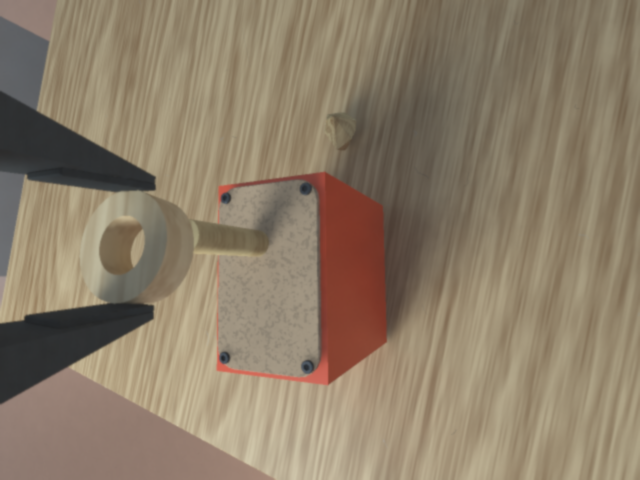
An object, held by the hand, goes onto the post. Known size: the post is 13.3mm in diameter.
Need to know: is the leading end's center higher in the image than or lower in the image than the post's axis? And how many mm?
lower, 6.3 mm

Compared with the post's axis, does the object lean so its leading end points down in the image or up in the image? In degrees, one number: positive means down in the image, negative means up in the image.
+6

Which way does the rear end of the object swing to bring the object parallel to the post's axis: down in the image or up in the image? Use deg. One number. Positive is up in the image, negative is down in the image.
-6

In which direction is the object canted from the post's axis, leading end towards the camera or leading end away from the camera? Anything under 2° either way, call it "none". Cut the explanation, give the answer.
away
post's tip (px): (185, 235)
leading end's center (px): (151, 250)
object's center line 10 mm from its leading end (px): (127, 246)
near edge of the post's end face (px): (198, 236)
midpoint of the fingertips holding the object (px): (139, 247)
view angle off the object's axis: 46°
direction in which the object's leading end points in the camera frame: [0.35, 0.17, 0.92]
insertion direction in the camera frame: [0.42, 0.07, 0.91]

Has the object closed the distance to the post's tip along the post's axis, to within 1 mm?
no
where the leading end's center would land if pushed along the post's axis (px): (186, 252)
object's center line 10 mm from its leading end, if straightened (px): (125, 249)
